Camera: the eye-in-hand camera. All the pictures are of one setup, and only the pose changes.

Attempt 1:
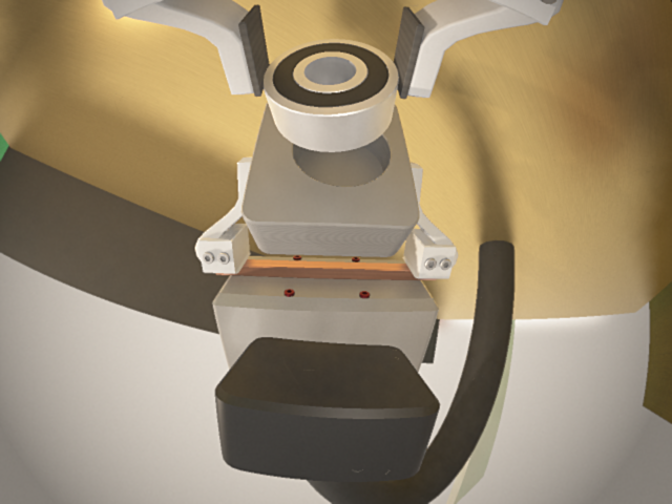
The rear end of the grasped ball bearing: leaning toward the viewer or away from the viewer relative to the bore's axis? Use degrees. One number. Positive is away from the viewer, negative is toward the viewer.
-7

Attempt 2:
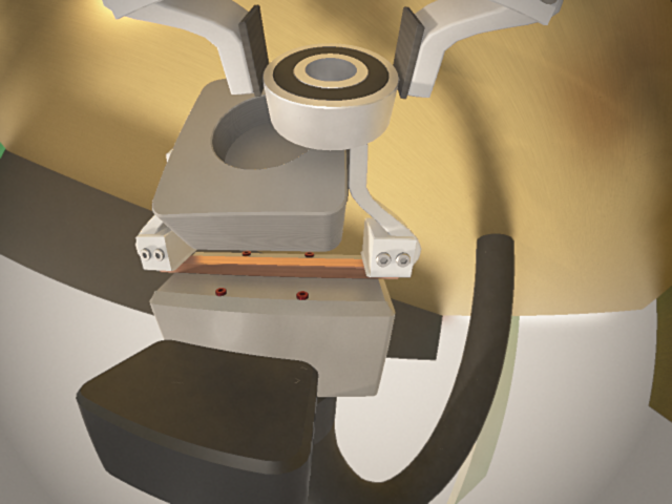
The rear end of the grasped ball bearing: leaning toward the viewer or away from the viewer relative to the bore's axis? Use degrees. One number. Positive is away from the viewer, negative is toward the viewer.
0

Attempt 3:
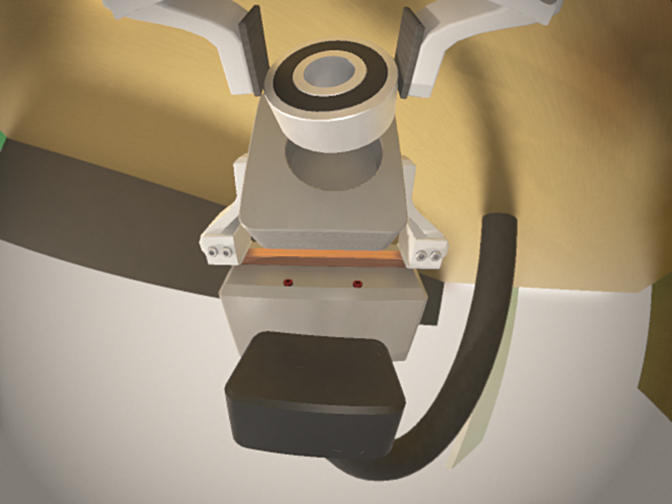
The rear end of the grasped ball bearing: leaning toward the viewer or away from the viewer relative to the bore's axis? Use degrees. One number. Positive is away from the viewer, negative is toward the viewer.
-2
